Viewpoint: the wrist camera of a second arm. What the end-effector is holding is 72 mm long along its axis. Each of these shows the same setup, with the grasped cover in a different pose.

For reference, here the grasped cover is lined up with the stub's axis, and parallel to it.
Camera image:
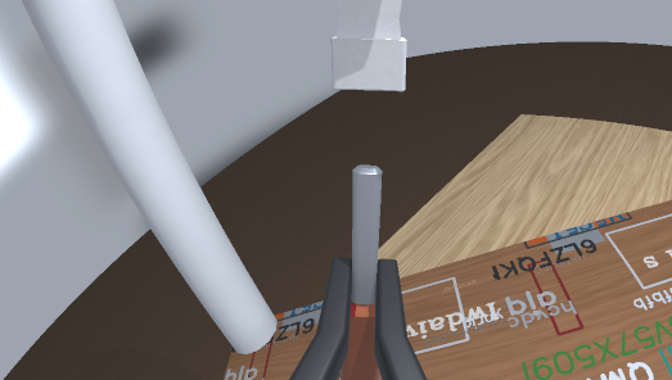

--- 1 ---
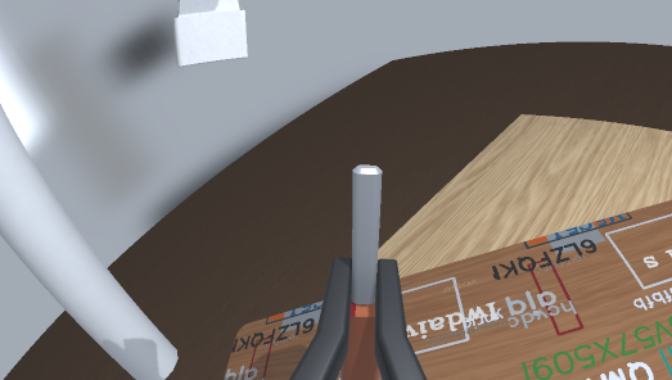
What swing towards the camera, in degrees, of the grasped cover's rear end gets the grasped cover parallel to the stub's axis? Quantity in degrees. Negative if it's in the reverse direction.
5
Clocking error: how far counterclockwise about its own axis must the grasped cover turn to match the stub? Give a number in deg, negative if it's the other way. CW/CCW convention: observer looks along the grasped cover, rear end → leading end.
-27
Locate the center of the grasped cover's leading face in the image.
(210, 62)
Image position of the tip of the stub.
(367, 166)
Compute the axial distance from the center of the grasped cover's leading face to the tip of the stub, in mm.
26 mm

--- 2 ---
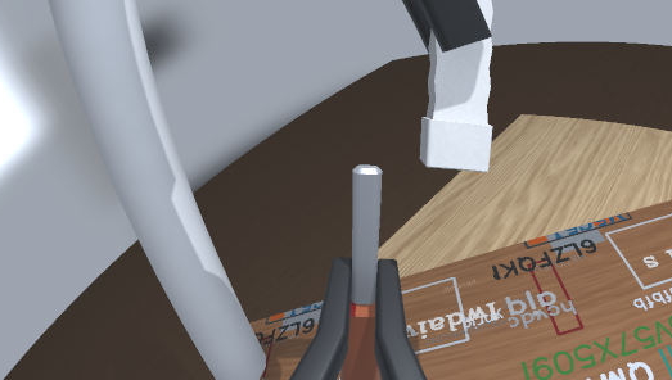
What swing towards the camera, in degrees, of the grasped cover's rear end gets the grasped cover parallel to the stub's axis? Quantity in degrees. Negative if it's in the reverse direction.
12
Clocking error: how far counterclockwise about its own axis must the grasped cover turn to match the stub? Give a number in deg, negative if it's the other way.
0
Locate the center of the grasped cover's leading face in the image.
(452, 165)
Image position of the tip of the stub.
(367, 166)
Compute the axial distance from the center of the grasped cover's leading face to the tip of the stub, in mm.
1 mm

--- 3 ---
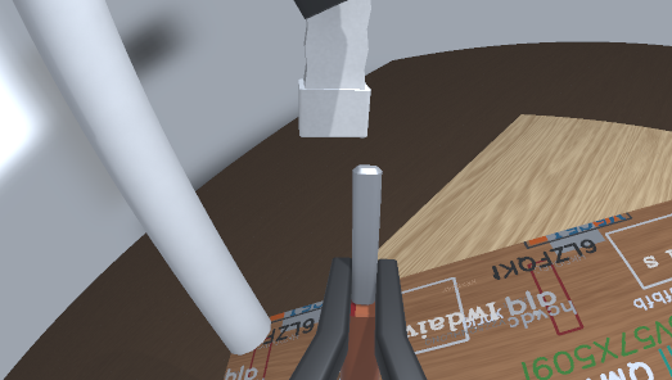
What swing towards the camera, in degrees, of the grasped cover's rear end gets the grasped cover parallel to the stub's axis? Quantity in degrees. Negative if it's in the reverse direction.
-1
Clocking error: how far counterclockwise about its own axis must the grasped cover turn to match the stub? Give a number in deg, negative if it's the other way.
-10
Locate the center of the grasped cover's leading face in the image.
(331, 129)
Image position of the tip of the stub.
(367, 166)
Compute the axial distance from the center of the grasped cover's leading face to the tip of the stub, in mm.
9 mm

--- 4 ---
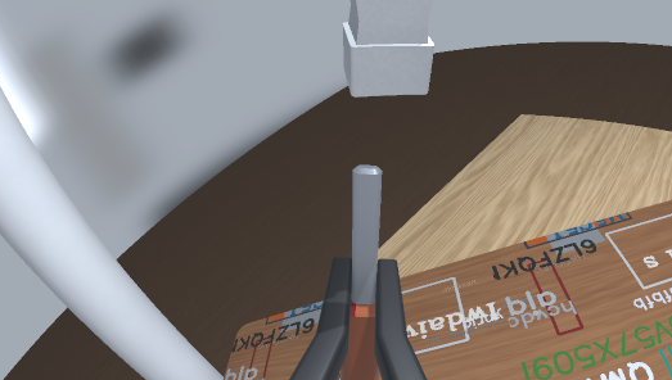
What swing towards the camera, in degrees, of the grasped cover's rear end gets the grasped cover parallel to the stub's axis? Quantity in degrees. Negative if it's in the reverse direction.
-21
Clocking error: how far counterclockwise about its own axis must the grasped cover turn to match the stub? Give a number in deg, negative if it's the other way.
-10
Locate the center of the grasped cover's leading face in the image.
(384, 80)
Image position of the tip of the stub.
(367, 166)
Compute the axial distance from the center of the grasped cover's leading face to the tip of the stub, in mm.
22 mm

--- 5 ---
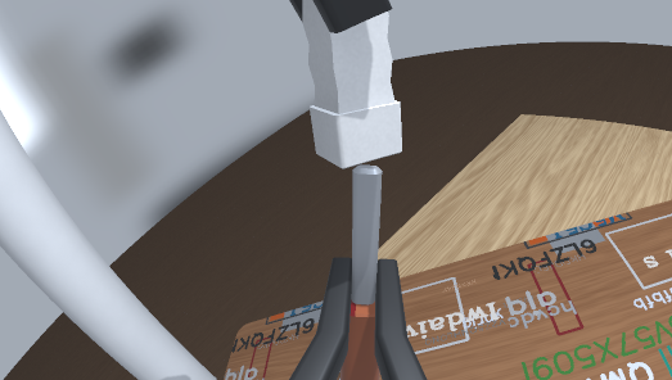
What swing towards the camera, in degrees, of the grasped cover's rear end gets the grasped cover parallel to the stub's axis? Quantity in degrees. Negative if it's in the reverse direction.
-1
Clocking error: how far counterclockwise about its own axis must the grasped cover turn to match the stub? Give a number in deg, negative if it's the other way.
-33
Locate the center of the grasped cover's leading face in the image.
(358, 152)
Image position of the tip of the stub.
(367, 166)
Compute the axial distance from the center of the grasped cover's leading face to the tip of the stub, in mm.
6 mm

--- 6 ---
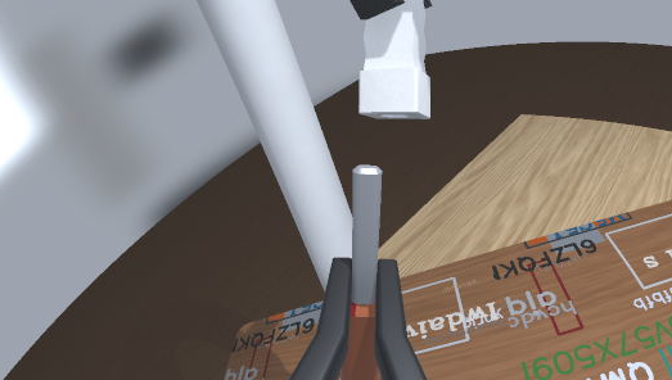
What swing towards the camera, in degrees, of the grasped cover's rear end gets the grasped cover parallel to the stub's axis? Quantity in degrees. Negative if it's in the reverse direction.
21
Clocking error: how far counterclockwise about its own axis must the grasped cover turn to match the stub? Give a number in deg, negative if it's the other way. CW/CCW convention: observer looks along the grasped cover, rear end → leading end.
24
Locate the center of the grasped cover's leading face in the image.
(395, 116)
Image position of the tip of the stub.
(367, 166)
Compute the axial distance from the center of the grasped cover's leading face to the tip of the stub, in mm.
10 mm

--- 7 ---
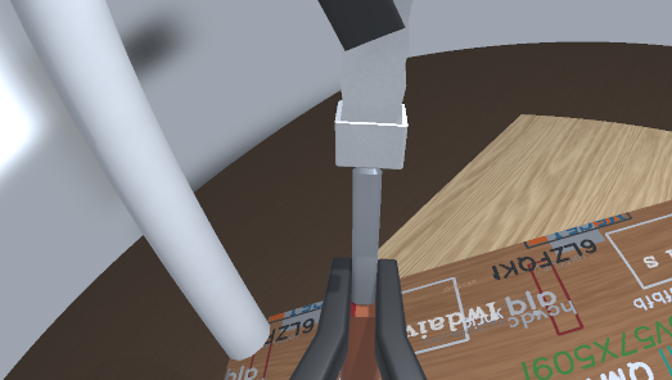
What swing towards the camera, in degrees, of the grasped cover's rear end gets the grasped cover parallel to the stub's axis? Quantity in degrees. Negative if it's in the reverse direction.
-11
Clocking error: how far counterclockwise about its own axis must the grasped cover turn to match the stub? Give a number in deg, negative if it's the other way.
0
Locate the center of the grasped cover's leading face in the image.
(369, 154)
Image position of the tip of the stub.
(367, 166)
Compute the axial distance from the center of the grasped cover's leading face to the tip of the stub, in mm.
4 mm
